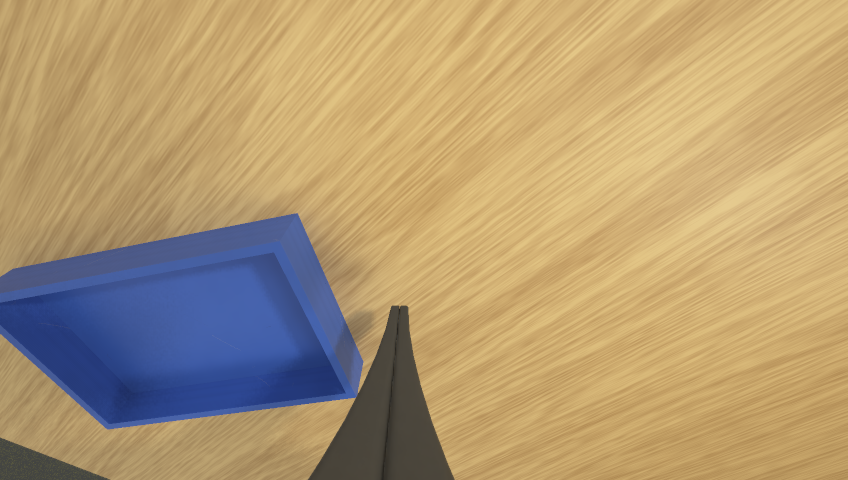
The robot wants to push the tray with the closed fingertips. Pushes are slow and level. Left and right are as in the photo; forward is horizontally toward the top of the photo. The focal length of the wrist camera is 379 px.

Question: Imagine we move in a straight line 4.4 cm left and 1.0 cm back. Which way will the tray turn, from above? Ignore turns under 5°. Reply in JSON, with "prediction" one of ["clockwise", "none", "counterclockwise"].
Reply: {"prediction": "none"}
